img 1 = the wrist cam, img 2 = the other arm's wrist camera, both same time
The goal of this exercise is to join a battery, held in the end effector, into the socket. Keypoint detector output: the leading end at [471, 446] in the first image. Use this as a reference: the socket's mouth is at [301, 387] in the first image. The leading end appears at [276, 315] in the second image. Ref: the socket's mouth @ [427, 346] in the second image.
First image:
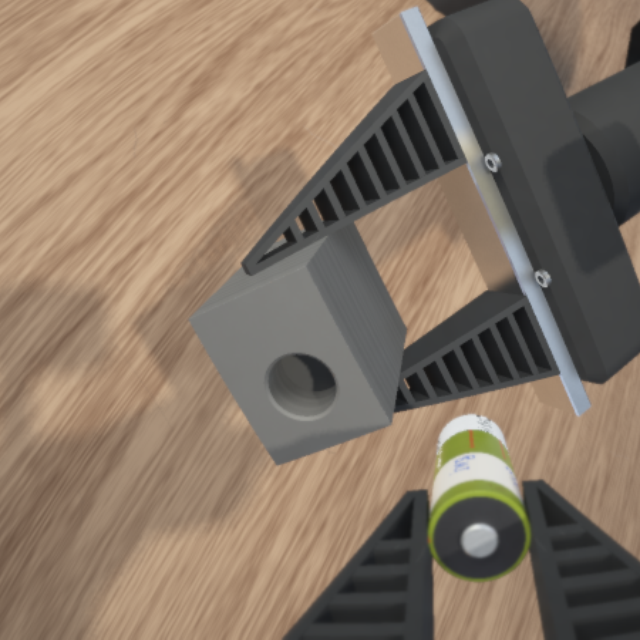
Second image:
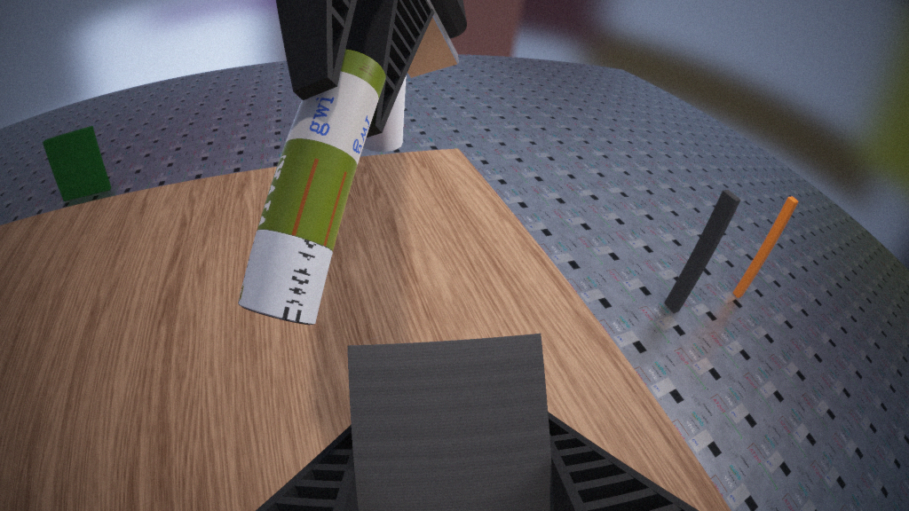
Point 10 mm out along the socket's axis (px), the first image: [291, 410]
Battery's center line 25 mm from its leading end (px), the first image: [474, 483]
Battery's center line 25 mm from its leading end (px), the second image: [312, 181]
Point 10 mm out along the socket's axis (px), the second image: [425, 304]
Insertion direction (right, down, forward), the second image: [0.07, 0.96, -0.29]
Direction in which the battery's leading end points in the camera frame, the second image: [-0.21, 0.96, -0.17]
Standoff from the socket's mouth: 0.0043 m
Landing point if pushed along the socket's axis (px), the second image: [275, 339]
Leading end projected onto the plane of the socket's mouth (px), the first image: [470, 436]

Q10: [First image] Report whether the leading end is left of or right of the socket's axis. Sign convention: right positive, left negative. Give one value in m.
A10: 0.0377

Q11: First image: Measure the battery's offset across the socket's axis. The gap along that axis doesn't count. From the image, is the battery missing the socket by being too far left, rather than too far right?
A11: No

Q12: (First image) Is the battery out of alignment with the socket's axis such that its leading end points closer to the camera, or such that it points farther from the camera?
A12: Farther

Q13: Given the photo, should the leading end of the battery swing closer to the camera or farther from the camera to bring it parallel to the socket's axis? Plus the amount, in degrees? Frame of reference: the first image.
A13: 17° closer

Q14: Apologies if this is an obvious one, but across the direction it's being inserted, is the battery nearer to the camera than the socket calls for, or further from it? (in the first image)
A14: further

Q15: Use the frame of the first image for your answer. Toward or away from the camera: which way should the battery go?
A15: Toward the camera
